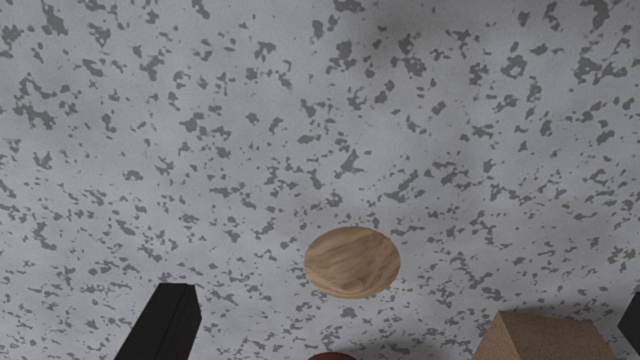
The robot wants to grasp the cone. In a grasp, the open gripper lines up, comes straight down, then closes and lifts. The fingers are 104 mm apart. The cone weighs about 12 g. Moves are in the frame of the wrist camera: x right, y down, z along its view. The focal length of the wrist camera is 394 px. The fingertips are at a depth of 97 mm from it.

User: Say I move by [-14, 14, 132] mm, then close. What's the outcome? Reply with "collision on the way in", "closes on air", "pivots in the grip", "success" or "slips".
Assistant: slips

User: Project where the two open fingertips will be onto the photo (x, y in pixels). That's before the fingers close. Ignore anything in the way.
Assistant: [244, 255] and [424, 258]

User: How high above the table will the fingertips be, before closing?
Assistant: 10 mm

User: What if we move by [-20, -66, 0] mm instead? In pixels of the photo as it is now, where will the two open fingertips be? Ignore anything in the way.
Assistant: [118, 33] and [542, 34]

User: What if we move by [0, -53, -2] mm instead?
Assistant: [196, 84] and [632, 86]

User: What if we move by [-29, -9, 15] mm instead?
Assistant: [114, 253] and [480, 259]

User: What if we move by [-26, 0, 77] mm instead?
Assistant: [193, 247] and [428, 251]
